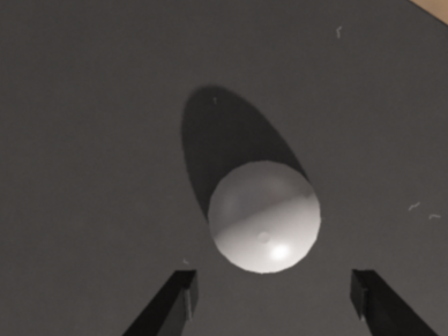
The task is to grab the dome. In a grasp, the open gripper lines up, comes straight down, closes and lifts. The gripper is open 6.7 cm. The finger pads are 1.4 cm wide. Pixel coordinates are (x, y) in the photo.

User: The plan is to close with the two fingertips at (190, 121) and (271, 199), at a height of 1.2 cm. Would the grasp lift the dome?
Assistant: No.
